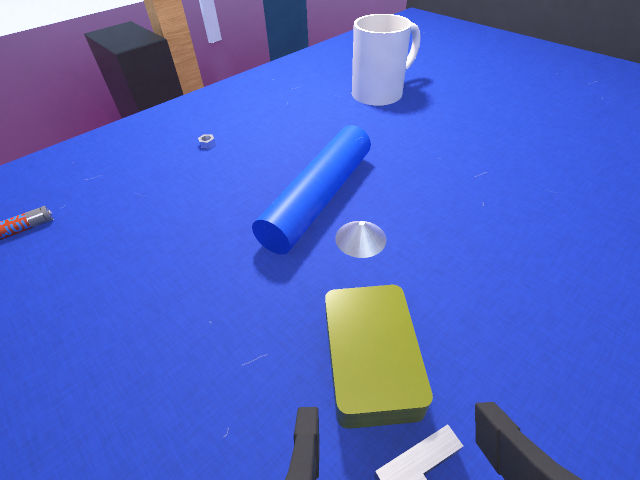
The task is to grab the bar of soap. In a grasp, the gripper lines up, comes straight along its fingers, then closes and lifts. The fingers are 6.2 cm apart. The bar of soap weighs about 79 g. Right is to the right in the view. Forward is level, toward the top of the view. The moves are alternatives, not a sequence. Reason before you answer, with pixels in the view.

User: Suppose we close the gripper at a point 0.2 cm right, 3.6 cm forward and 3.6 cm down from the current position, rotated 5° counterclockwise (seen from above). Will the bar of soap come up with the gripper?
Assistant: Open fingertips: (326, 382) and (441, 368)
Their height above the table: 3.5 cm
Way in: clear.
Between the pads: nothing. They close 0.8 cm short of it.
Answer: No.

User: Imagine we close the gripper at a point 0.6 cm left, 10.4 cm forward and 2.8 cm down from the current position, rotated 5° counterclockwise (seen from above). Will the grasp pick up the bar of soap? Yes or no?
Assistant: Open fingertips: (312, 271) and (408, 261)
Their height above the table: 4.3 cm
Way in: clear.
Between the pads: nothing. They close 2.0 cm to the side of it.
Answer: No

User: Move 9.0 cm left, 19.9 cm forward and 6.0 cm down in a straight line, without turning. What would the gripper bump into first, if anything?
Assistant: Path of the gripper's tip: (396, 425) to (254, 208)
Height above the table: 7.0 cm to 1.0 cm
After 18.9 cm, a finger hits the plastic rod at (304, 216).
Answer: The plastic rod

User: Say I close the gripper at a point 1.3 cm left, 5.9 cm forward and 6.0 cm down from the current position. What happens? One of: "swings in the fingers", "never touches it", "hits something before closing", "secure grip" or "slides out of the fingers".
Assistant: Open fingertips: (302, 357) and (402, 354)
Their height above the table: 1.0 cm
Way in: a finger hits the bar of soap at (414, 385).
Answer: hits something before closing

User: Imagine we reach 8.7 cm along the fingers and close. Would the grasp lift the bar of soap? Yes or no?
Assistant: Open fingertips: (321, 354) and (420, 352)
Their height above the table: 0.9 cm
Way in: clear.
The fingers overlap it by 2.8 cm from their tips.
Width at the pads: 5.2 cm
Once gripped, the pads press on it head-on.
Weight: about 79 g
Center of mass: (372, 350)
The pads can hold that.
Answer: Yes

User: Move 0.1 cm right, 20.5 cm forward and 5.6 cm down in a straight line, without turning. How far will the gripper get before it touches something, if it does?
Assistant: Path of the gripper's tip: (396, 425) to (358, 197)
Height above the table: 7.0 cm to 1.4 cm
After 18.6 cm, a finger hits the plastic rod at (312, 204).
Answer: About 18.6 cm

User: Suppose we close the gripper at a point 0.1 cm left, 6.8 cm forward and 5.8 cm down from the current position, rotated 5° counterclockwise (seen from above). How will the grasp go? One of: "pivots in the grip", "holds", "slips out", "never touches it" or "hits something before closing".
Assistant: Open fingertips: (321, 346) and (418, 335)
Their height above the table: 1.2 cm
Way in: clear.
The fingers overlap it by 2.3 cm from their tips.
Width at the pads: 5.2 cm
Once gripped, the pads press on it head-on.
Weight: about 79 g
Center of mass: (372, 350)
The pads can hold that.
Answer: holds

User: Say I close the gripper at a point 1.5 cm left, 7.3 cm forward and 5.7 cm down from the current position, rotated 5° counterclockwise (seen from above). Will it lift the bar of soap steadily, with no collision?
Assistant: Open fingertips: (299, 340) and (394, 329)
Their height above the table: 1.3 cm
Way in: a finger hits the bar of soap at (408, 352).
Answer: No.
